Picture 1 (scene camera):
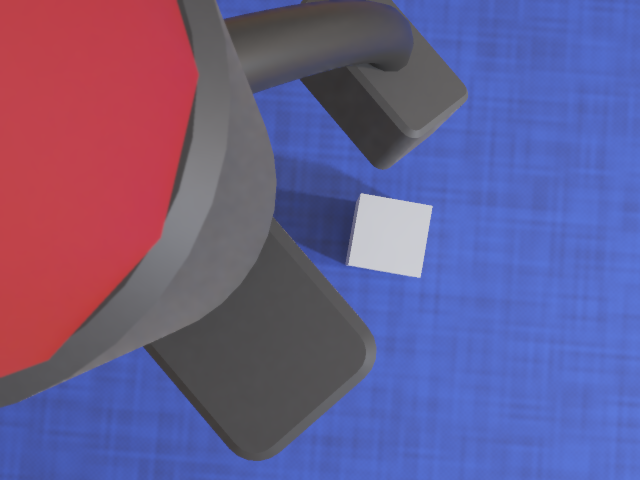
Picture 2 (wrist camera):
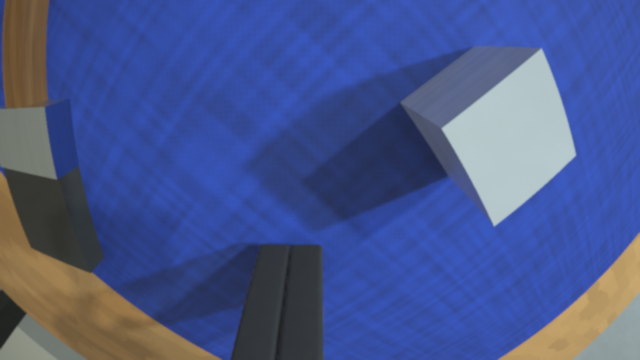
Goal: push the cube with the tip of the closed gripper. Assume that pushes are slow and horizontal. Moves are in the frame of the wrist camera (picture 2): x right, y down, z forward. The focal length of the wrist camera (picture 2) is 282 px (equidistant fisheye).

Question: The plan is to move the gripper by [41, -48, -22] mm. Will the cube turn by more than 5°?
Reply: Yes
